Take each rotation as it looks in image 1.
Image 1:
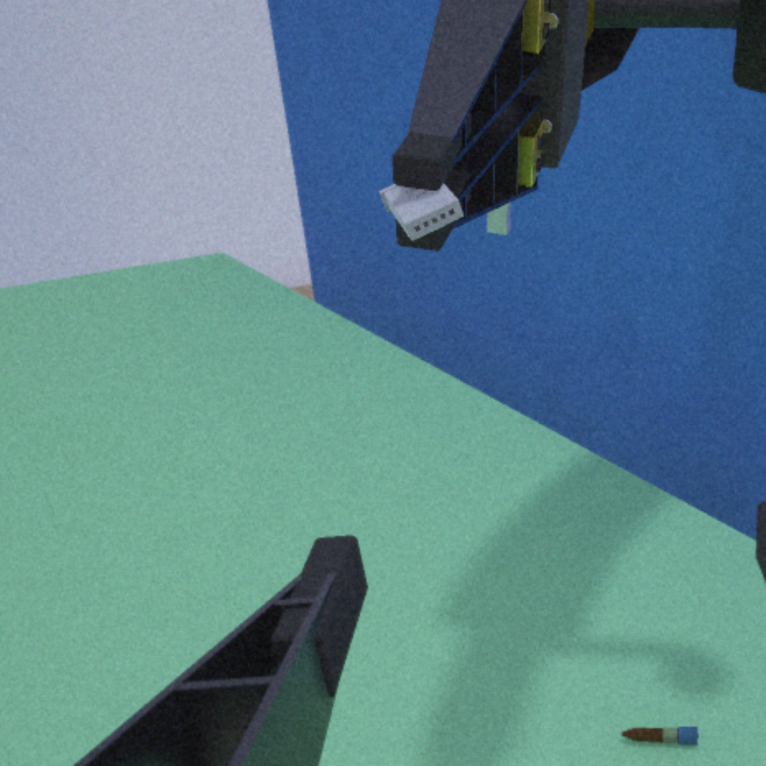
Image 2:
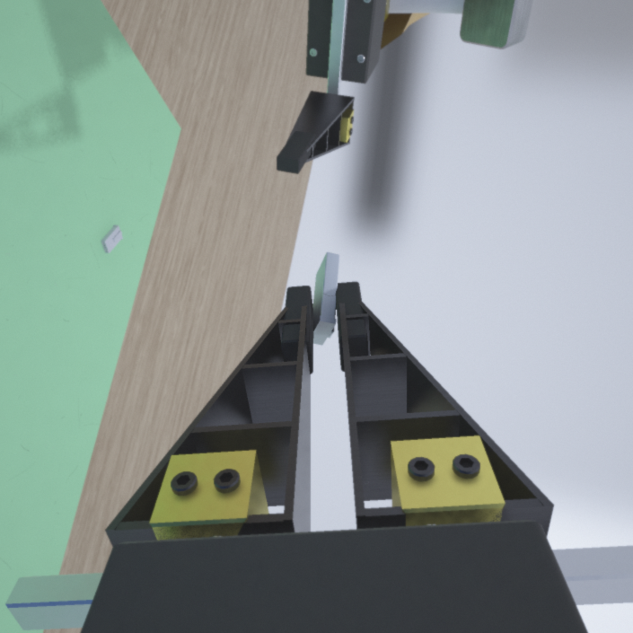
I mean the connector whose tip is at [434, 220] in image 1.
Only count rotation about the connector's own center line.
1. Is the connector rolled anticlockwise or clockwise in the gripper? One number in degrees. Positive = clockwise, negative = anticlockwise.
-19
